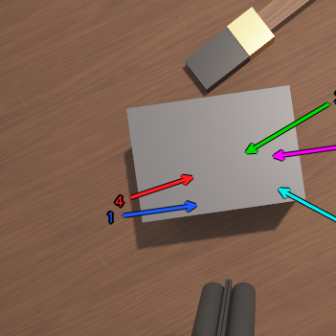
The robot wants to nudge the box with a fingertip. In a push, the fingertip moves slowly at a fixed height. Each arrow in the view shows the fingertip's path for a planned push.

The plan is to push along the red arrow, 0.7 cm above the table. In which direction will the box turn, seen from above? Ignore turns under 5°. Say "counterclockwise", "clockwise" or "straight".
straight
